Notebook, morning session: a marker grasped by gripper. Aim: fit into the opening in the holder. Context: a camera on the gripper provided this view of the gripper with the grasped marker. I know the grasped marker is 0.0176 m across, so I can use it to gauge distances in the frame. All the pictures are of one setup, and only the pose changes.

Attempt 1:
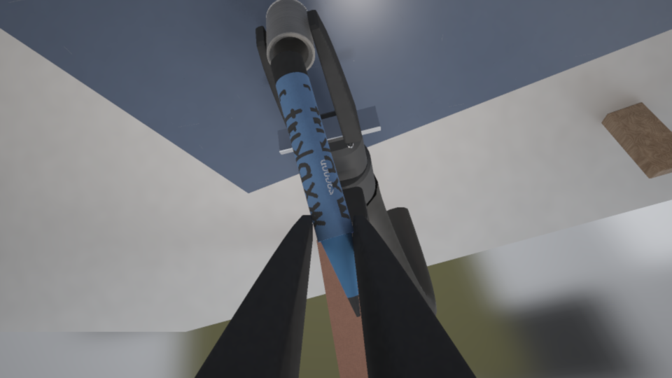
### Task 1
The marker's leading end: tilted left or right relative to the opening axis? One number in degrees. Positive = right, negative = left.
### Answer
-10.1
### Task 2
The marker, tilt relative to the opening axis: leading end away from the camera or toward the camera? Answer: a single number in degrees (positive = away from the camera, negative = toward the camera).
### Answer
-17.3
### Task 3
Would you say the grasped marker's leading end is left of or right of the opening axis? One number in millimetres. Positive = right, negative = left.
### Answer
-2.7
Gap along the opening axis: 4.2 mm

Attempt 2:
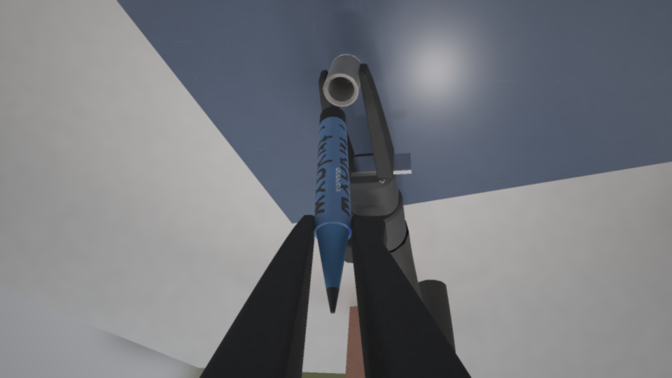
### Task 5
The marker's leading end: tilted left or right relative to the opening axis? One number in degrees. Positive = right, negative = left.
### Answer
-9.3
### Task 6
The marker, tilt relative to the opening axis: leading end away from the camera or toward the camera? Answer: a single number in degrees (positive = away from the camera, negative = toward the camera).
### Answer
2.8
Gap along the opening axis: 23.2 mm
